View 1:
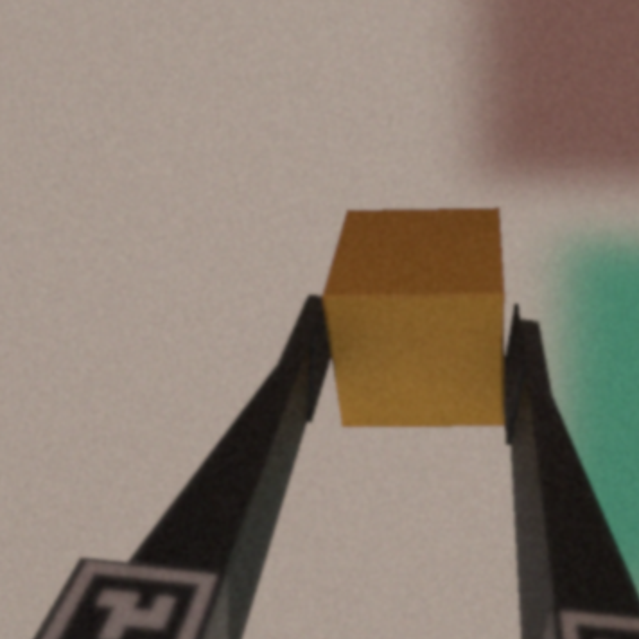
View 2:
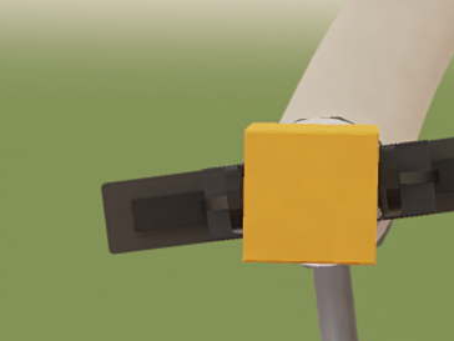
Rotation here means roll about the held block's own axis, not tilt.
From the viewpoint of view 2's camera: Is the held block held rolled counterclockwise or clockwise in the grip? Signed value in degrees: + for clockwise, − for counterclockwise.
8
